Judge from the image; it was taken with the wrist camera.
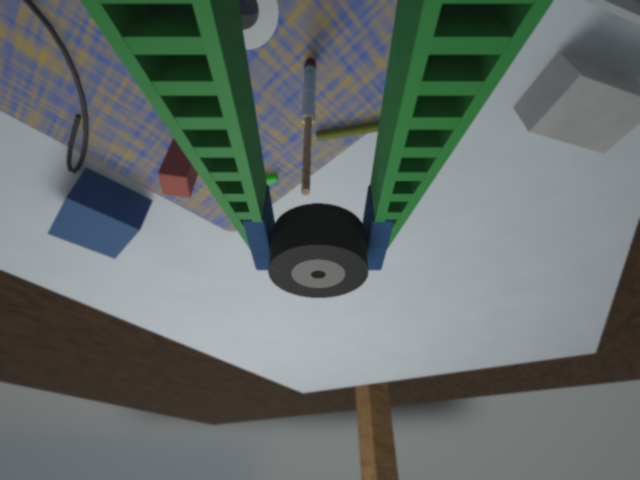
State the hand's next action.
Move the held pulley 5.7 mm left and 4.5 mm away from the camera. Then slide it straight on.
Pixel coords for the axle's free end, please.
[305, 192]
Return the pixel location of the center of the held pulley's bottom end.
[318, 233]
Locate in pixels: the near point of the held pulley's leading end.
[320, 201]
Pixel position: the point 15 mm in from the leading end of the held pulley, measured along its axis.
[318, 267]
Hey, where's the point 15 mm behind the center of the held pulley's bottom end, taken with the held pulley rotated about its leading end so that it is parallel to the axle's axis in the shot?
[318, 267]
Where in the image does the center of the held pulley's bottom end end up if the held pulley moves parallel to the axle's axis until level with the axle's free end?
[318, 184]
